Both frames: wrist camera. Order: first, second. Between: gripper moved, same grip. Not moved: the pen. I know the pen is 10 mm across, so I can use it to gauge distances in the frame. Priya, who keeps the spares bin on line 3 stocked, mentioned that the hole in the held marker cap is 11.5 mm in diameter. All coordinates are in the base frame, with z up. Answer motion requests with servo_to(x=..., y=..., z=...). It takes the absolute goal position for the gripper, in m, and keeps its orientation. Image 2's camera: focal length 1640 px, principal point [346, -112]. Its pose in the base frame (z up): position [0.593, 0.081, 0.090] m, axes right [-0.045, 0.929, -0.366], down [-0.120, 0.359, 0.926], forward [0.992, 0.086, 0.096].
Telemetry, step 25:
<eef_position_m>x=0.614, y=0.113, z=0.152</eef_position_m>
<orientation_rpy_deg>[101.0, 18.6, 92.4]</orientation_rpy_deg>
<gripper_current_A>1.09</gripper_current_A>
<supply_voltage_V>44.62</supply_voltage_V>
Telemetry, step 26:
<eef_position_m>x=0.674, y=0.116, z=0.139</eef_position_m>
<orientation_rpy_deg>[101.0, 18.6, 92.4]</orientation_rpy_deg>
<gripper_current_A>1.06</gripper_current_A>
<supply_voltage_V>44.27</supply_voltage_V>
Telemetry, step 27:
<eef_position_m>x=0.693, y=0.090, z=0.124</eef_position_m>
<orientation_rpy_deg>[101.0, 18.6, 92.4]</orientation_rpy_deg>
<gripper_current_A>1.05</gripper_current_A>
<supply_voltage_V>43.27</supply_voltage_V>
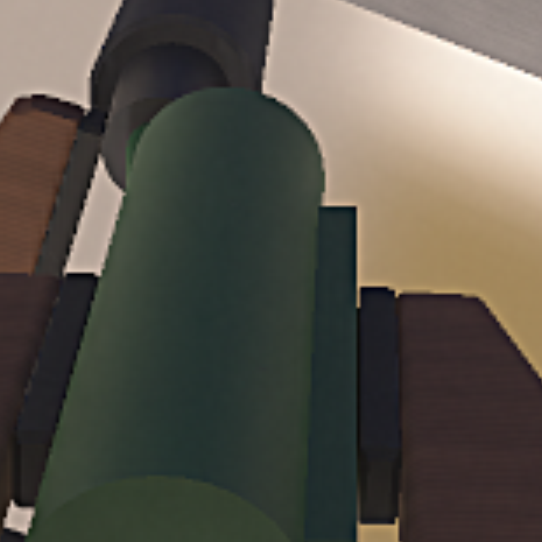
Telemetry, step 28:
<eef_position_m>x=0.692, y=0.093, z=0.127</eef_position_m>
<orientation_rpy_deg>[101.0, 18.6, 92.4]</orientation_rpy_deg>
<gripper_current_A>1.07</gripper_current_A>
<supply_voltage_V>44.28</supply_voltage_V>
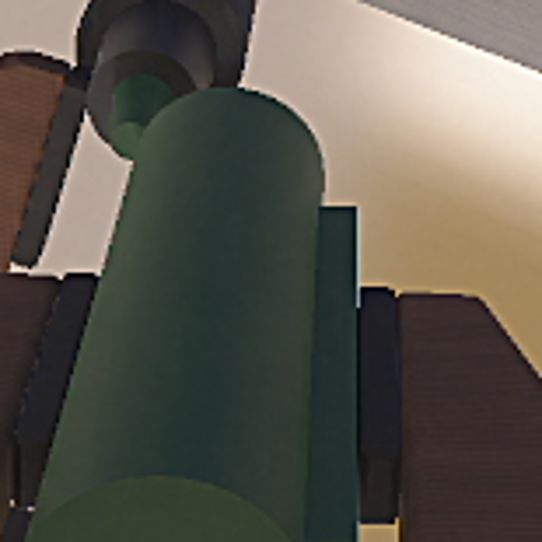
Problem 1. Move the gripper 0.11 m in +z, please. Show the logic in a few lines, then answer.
Now at x=0.692, y=0.093, z=0.127
Move by x=0.000, y=0.000, z=0.110
x: 0.692 + 0.000 = 0.692
y: 0.093 + 0.000 = 0.093
z: 0.127 + 0.110 = 0.237
So: servo_to(x=0.692, y=0.093, z=0.237)
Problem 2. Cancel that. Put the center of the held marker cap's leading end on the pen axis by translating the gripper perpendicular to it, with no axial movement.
servo_to(x=0.692, y=0.086, z=0.129)
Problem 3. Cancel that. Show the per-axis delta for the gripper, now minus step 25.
x=0.078, y=-0.020, z=-0.025
